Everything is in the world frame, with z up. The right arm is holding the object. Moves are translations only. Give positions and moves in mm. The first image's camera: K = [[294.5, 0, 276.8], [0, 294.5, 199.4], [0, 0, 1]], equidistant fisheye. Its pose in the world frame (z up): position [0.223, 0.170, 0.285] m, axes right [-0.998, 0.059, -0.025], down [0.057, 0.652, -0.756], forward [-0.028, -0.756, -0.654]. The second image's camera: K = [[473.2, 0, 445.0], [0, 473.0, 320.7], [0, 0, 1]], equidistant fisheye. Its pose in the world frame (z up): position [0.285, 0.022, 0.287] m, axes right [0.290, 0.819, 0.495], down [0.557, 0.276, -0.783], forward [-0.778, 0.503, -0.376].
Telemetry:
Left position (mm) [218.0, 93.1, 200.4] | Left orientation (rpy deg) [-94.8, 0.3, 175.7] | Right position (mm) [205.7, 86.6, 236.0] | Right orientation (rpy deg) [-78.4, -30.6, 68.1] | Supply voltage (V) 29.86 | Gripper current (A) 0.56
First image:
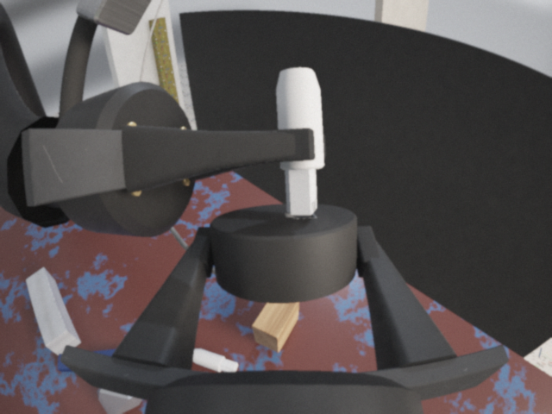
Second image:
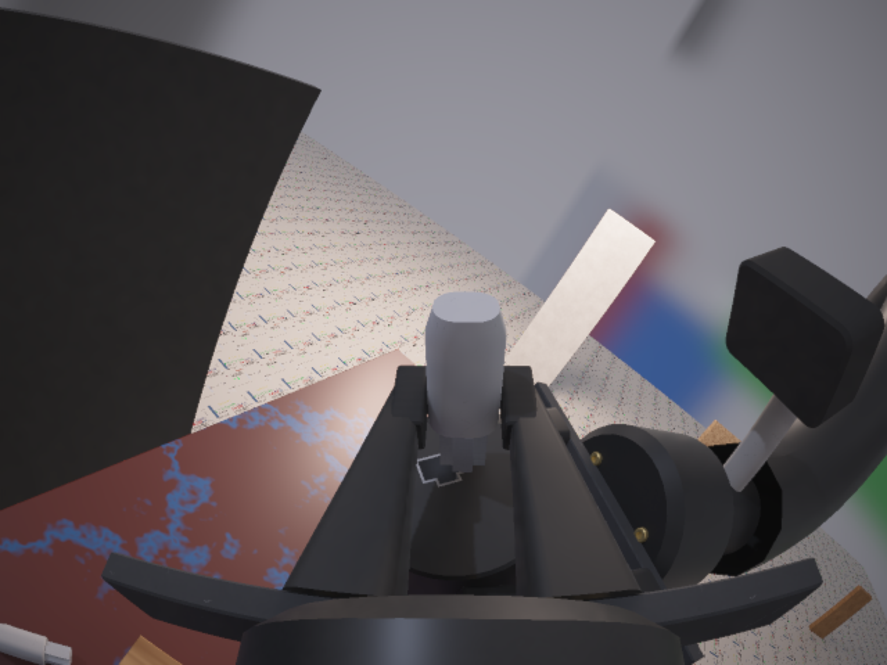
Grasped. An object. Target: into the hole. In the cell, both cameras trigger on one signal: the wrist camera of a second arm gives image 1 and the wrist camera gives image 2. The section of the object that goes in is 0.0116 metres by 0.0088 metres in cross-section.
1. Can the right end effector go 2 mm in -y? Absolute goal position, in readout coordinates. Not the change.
[205.7, 84.6, 236.0]
